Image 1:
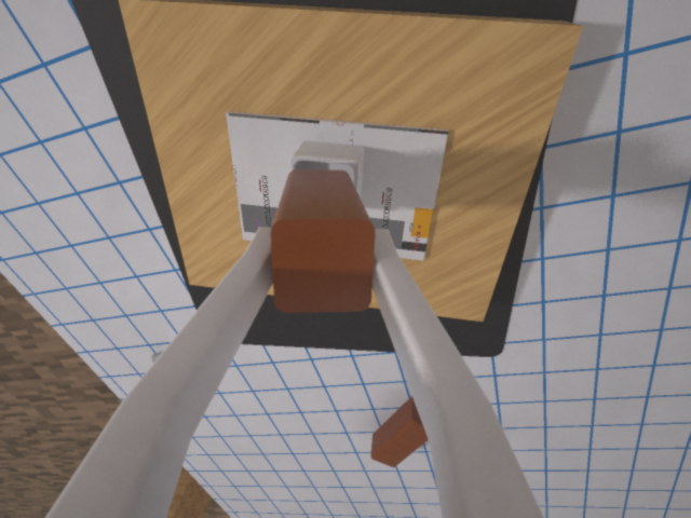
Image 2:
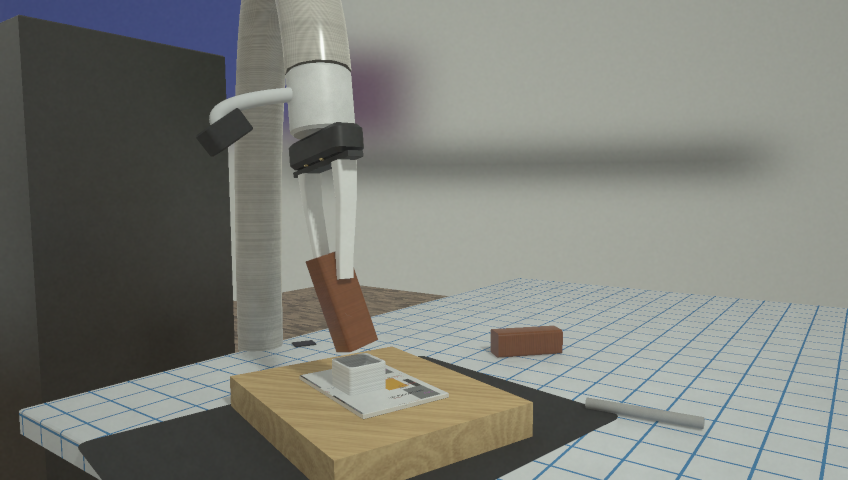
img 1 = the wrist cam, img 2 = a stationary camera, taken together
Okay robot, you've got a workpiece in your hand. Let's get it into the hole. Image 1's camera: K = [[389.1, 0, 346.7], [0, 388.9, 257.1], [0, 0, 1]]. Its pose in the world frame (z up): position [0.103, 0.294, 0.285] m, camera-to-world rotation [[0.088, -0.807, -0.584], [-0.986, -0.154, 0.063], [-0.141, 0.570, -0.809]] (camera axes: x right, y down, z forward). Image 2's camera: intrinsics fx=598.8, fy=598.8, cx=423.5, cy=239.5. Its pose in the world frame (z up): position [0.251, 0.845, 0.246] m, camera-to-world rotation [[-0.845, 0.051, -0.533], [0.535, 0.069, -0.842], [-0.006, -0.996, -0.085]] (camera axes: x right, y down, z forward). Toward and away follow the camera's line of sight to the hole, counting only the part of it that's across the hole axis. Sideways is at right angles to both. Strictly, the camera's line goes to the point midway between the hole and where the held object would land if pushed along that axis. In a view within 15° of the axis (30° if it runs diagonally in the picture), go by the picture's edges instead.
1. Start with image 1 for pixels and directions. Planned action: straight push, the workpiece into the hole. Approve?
No. Tilt the workpiece's tail end 6° left and 17° away from the camera, pivoting on its tip. Shift the workpiece 1.0 mm away from the camera. Then slide it straight in.
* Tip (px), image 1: [319, 200]
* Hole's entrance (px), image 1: [324, 191]
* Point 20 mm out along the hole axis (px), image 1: [317, 206]
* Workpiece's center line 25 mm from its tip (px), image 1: [319, 212]
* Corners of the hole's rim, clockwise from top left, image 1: [294, 160], [354, 166], [351, 219], [296, 213]
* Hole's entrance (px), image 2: [358, 360]
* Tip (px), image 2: [357, 345]
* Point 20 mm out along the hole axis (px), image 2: [358, 339]
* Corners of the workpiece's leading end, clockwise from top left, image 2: [334, 352], [363, 339], [379, 338], [350, 352]
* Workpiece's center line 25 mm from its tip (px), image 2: [348, 321]
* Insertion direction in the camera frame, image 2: [0.01, 1.00, 0.09]
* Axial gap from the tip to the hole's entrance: 14.4 mm
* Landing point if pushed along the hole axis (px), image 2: [357, 360]
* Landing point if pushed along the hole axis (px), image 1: [323, 189]
